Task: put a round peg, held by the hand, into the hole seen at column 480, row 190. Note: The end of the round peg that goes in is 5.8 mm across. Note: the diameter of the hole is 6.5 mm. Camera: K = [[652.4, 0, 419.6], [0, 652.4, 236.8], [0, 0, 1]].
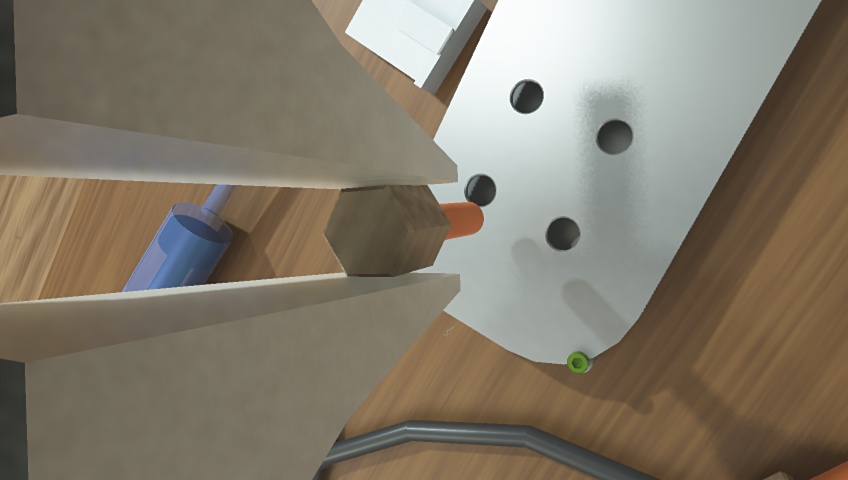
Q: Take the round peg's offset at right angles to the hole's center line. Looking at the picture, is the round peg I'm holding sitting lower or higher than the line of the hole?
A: lower

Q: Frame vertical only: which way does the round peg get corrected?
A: Toward the top

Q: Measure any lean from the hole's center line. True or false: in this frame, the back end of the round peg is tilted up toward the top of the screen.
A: False

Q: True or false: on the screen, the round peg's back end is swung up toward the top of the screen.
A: False

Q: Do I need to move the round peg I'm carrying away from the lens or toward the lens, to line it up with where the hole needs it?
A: I need to move it away from the lens.

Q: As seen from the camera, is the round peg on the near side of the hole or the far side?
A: near

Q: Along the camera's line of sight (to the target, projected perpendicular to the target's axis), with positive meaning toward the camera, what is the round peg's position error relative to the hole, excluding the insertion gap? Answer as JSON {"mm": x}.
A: {"mm": 4.6}
